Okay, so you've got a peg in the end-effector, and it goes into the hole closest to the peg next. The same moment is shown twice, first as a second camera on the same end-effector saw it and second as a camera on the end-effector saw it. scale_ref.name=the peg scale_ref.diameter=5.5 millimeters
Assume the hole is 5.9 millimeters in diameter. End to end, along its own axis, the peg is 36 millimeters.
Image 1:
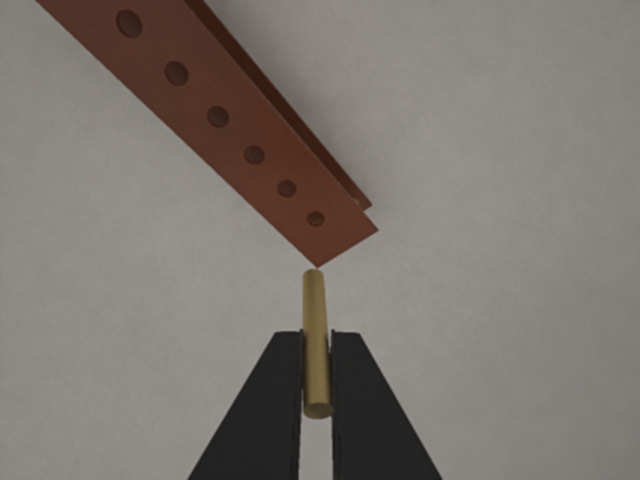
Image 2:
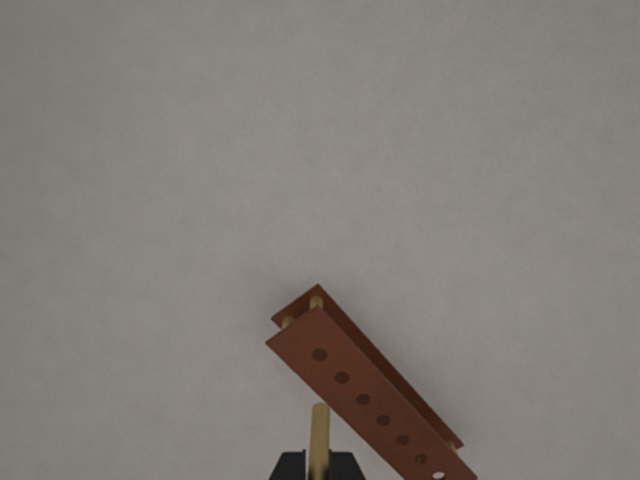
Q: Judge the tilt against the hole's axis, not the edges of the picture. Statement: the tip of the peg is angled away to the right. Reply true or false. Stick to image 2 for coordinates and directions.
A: true
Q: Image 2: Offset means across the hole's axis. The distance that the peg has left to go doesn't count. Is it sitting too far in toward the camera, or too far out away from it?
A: Too far in toward the camera
